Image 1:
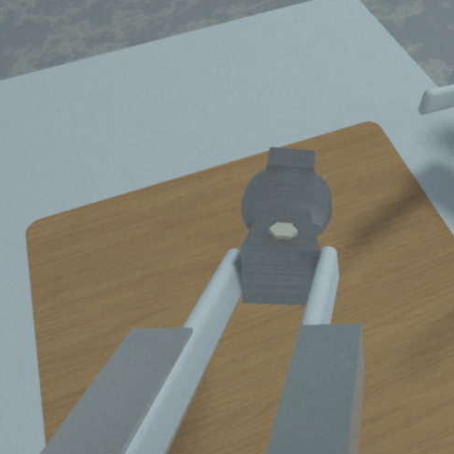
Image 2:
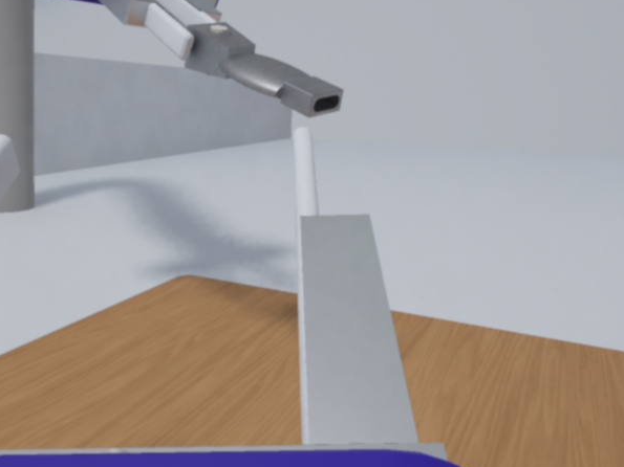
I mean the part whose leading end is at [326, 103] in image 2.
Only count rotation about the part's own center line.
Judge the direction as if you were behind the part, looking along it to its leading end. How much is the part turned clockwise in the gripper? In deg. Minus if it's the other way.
+10

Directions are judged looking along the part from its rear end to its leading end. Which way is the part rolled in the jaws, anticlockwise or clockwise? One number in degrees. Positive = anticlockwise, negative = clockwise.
-10

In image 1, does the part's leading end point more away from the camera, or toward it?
away

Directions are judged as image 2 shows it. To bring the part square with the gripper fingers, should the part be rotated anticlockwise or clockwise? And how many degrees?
10° clockwise

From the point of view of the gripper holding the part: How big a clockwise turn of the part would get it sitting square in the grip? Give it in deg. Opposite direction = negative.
-10
